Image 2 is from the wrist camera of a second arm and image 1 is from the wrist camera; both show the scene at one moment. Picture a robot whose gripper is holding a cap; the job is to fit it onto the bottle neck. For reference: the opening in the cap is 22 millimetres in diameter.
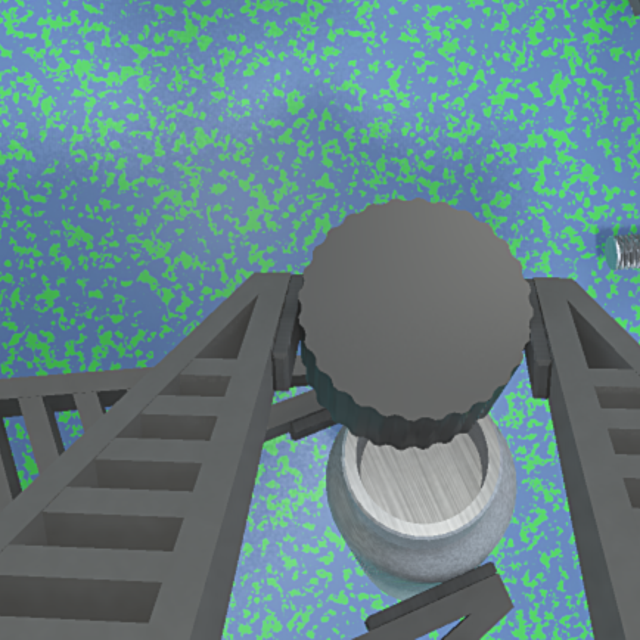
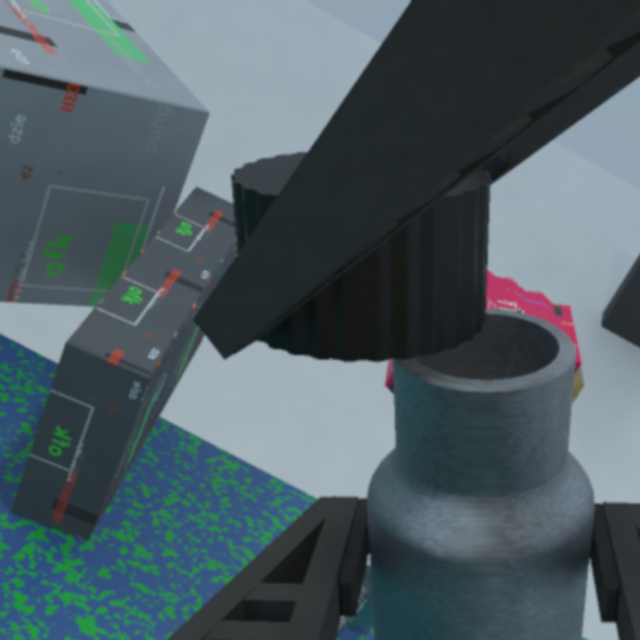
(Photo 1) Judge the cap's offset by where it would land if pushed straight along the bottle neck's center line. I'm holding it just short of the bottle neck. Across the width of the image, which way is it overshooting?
To the left.
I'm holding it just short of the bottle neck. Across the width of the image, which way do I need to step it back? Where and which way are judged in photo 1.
To the right.
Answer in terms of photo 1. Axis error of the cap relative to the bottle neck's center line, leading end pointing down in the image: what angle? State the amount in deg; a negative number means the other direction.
1.3
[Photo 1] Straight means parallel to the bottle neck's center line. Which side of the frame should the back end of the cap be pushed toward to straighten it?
Left
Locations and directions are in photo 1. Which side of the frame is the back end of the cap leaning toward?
Right
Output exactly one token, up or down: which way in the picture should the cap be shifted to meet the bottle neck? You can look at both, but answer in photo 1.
down
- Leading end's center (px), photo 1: (404, 344)
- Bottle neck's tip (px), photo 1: (421, 454)
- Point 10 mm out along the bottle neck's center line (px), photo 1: (422, 439)
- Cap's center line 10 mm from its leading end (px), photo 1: (411, 319)
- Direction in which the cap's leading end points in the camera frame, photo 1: [-0.01, 0.43, 0.90]
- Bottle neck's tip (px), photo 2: (484, 344)
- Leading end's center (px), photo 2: (365, 317)
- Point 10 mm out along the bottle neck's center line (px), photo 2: (486, 257)
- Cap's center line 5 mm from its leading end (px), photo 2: (364, 273)
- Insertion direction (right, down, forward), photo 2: [-0.01, 0.85, 0.53]
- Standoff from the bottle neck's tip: 1 mm
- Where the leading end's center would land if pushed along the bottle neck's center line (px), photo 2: (365, 327)
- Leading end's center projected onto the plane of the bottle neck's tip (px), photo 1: (404, 347)
